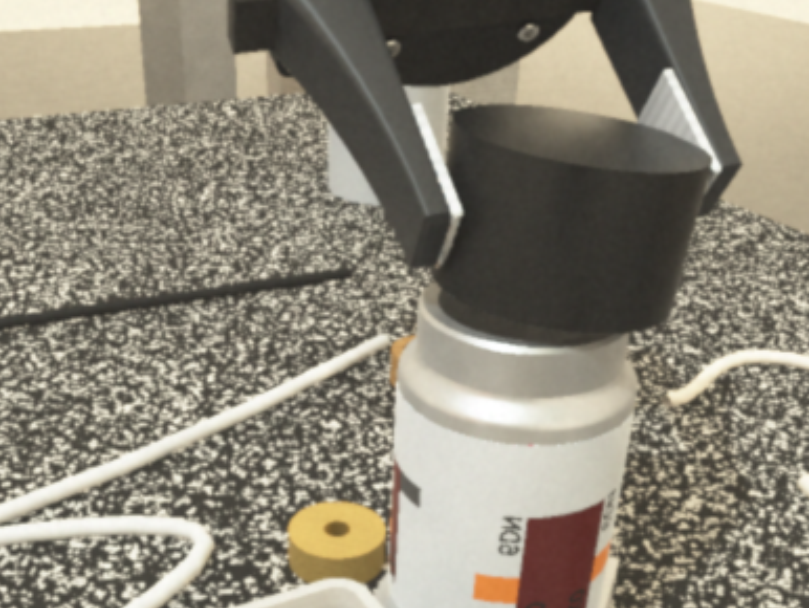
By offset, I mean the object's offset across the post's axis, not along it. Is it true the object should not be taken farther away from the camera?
Yes
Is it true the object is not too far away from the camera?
No
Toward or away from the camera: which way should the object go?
Toward the camera
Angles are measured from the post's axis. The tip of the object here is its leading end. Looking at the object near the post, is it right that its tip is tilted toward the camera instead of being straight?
Yes
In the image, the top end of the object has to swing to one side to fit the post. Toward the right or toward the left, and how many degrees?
Toward the left, 5°
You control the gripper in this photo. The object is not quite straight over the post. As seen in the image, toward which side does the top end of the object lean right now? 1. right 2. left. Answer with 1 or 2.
1
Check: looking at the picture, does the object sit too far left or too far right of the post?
Too far right
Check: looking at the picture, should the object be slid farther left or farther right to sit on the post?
Farther left
